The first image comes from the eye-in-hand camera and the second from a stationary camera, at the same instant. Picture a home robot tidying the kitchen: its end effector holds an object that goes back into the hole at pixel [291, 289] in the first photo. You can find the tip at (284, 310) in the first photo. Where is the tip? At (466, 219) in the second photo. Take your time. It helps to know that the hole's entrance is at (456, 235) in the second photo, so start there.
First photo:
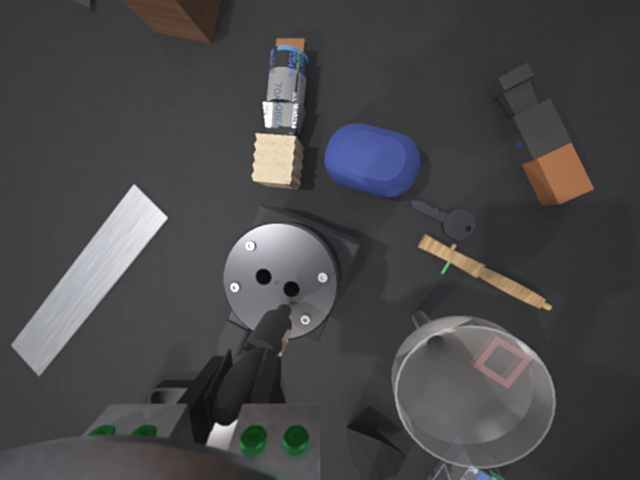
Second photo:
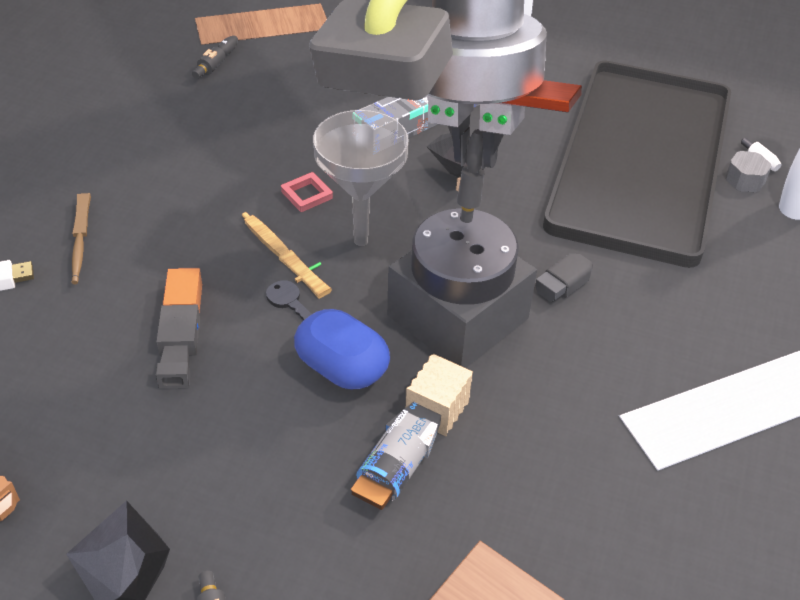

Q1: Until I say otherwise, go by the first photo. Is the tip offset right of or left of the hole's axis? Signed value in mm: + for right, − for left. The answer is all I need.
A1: -2.0
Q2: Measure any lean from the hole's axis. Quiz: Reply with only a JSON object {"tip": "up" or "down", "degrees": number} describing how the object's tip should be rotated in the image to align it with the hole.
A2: {"tip": "down", "degrees": 8}
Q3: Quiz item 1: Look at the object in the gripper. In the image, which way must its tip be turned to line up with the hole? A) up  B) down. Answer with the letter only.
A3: B
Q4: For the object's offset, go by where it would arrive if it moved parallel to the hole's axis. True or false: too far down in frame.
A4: True
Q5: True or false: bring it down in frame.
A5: False
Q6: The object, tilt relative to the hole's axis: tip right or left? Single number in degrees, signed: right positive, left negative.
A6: 0
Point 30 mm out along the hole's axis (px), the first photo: (271, 310)
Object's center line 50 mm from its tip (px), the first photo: (235, 394)
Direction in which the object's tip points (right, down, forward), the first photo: [0.14, -0.21, 0.97]
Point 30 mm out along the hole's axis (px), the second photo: (460, 195)
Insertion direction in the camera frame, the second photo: [-0.03, 0.68, 0.73]
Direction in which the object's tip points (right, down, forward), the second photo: [-0.08, 0.77, 0.63]
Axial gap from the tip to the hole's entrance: 5.7 mm
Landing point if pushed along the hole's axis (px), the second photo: (465, 226)
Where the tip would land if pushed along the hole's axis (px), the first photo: (287, 306)
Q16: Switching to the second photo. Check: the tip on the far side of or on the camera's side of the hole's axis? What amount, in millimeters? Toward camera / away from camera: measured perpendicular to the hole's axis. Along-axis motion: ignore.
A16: Far side, 7.7 mm
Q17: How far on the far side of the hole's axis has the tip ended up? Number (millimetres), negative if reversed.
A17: +7.7
